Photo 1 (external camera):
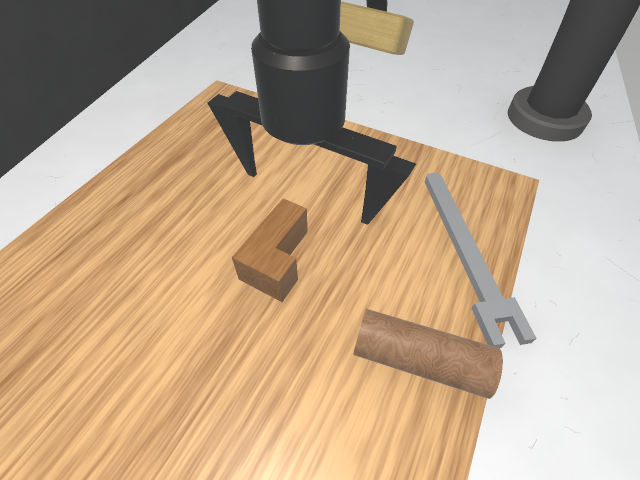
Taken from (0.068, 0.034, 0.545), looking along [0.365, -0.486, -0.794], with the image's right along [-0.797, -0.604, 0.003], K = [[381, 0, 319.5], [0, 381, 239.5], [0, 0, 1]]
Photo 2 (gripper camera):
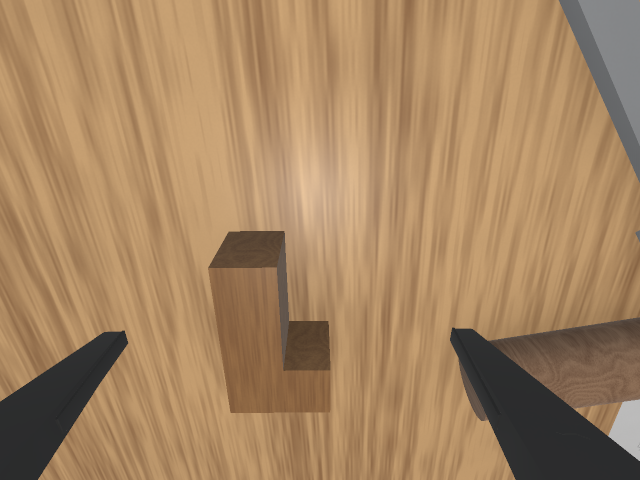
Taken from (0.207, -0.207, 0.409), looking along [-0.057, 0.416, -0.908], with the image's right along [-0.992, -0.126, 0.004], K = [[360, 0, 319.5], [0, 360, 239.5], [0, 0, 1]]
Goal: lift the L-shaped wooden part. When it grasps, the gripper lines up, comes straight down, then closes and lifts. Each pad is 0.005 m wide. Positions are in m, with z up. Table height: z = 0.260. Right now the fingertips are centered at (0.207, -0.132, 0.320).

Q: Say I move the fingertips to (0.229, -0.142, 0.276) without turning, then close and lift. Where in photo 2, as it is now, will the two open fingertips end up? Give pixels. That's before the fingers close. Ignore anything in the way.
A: (120, 241) and (367, 239)

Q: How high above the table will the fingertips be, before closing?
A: 0.016 m

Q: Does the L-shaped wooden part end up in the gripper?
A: No.
